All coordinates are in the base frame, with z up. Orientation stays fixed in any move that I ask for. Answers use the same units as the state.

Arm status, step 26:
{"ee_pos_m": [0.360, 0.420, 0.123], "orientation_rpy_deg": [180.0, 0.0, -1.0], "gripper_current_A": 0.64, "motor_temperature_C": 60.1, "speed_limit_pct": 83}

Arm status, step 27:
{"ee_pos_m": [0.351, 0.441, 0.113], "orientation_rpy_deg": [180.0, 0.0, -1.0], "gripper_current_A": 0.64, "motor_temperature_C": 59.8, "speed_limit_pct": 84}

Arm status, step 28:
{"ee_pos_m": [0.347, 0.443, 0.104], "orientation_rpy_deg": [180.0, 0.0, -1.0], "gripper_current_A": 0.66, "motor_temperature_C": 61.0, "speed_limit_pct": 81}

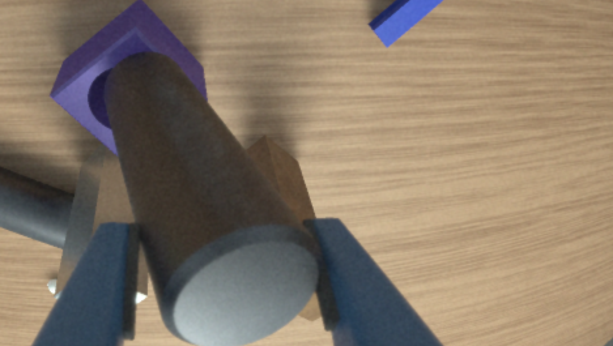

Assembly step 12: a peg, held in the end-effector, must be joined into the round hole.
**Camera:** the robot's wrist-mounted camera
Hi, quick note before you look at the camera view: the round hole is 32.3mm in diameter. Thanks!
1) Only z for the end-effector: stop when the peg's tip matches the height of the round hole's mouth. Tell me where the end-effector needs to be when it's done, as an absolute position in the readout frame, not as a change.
[0.347, 0.443, 0.099]
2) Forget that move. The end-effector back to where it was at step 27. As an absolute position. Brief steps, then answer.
Now at [0.347, 0.443, 0.104]
Move by [0.004, -0.002, 0.009]
x: 0.347 + 0.004 = 0.351
y: 0.443 - 0.002 = 0.441
z: 0.104 + 0.009 = 0.113
So: [0.351, 0.441, 0.113]
